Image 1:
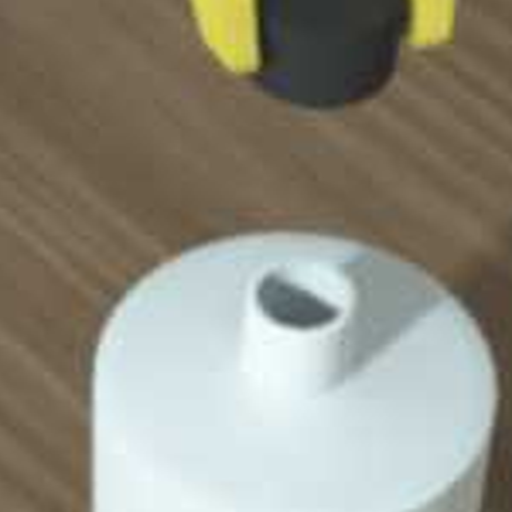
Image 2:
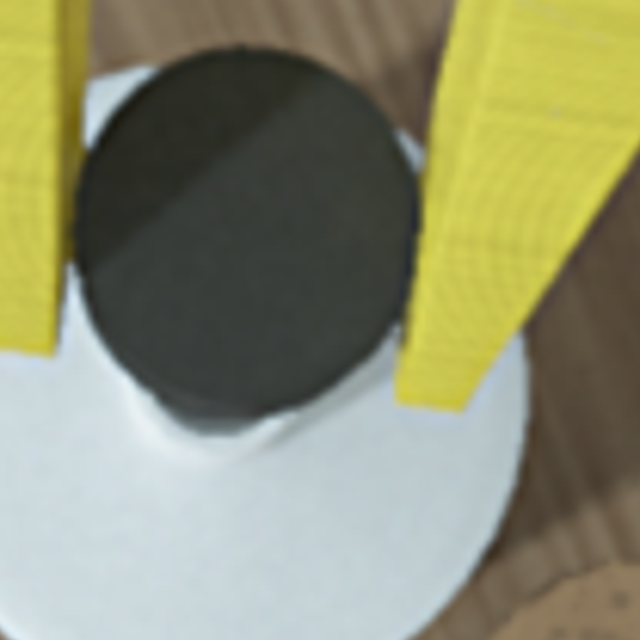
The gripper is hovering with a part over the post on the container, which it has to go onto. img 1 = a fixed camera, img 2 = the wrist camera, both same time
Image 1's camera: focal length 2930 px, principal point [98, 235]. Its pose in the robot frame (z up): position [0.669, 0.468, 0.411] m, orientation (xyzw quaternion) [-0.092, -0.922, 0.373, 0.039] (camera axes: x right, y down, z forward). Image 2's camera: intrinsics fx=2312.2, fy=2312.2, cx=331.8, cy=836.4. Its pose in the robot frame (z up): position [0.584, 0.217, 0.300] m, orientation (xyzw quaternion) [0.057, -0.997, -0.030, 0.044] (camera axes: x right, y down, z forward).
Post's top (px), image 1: [301, 295]
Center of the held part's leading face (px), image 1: [316, 54]
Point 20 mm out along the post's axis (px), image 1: [309, 199]
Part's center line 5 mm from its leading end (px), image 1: [320, 27]
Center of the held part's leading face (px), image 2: [235, 259]
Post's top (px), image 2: [217, 361]
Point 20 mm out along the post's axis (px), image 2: [226, 325]
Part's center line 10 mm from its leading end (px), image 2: [245, 237]
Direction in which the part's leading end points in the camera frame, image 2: [-0.10, -0.11, 0.99]
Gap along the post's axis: 48 mm
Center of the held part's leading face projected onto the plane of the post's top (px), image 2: [211, 360]
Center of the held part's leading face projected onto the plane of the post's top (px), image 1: [298, 295]
